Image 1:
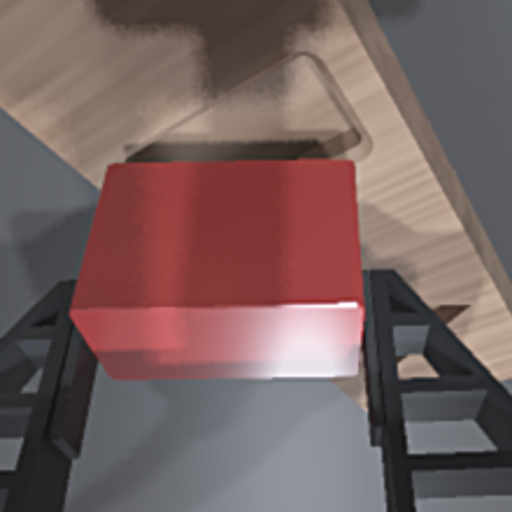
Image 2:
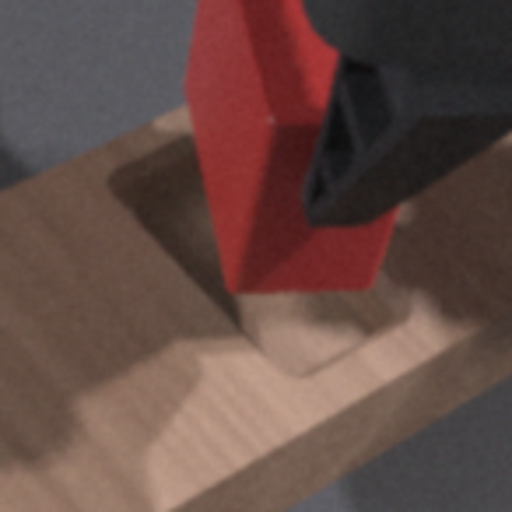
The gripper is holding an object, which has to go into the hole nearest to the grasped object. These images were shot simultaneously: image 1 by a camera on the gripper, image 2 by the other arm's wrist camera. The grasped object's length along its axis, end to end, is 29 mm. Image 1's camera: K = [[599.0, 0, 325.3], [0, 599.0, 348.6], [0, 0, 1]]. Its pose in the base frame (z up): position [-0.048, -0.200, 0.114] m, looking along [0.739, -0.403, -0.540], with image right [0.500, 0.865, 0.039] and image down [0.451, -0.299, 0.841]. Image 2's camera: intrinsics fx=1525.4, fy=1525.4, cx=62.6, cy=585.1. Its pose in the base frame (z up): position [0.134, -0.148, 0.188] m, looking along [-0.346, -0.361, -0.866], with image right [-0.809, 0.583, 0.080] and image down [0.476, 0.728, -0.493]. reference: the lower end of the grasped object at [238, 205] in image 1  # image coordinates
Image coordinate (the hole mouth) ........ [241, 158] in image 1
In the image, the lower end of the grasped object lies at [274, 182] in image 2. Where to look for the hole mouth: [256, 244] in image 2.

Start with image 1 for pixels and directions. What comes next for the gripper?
Turn the object 29° counterclockwise, as seen from its rear end. Then push it straight in.
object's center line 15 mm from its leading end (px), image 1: [232, 271]
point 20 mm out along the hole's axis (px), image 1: [237, 237]
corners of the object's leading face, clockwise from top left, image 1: [104, 162], [355, 157], [352, 241], [138, 245]
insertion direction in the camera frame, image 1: [-0.04, -0.84, 0.54]
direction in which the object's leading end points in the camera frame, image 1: [-0.02, -0.85, 0.53]
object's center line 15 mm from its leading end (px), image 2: [295, 97]
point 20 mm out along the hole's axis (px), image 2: [285, 141]
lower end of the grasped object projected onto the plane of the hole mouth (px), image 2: [257, 243]
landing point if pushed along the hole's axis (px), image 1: [240, 158]
